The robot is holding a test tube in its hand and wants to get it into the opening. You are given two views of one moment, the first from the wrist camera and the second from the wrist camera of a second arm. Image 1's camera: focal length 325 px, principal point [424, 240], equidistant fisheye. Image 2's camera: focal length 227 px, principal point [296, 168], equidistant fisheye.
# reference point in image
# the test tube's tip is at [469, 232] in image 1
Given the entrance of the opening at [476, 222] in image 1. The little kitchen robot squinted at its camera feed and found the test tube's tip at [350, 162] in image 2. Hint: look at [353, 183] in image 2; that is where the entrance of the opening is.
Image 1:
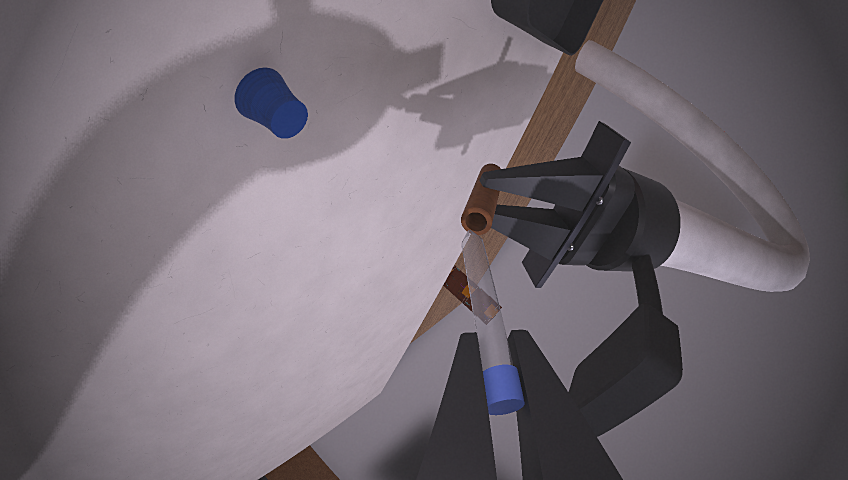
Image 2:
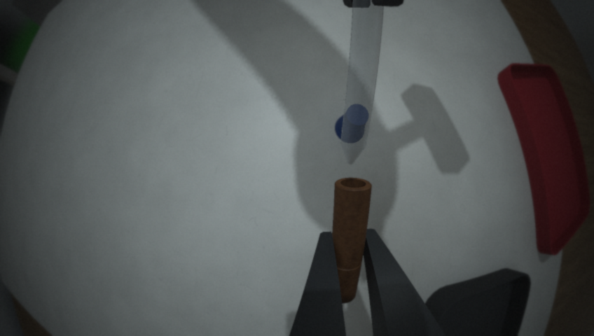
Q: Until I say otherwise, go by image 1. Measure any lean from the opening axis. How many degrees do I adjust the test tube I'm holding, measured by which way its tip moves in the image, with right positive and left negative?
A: 19°

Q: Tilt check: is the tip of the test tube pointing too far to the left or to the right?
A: left

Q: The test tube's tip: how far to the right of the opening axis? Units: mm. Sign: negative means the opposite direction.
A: -1.2

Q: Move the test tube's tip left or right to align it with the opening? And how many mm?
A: 1.2 mm right

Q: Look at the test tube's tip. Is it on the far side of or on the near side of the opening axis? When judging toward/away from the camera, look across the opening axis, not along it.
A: Far side

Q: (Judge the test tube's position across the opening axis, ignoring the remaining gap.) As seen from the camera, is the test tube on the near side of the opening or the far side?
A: far
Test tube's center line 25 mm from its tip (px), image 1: [478, 274]
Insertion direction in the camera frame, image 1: [0.30, -0.53, 0.79]
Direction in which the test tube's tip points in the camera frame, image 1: [-0.02, -0.61, 0.79]
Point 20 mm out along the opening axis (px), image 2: [355, 127]
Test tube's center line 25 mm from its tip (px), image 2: [360, 94]
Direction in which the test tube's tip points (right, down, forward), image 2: [-0.02, 0.82, 0.57]
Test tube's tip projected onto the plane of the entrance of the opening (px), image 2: [349, 182]
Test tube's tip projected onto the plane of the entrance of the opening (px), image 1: [472, 223]
